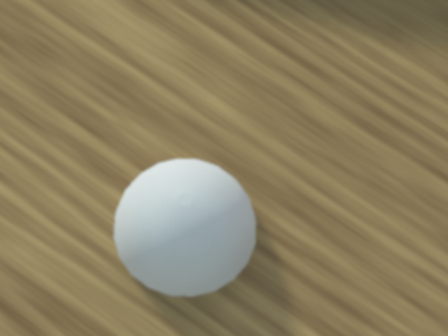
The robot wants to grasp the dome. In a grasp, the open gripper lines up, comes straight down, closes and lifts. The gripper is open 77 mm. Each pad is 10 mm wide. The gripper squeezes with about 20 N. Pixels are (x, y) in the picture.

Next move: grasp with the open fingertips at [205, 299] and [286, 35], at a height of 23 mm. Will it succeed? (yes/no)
no
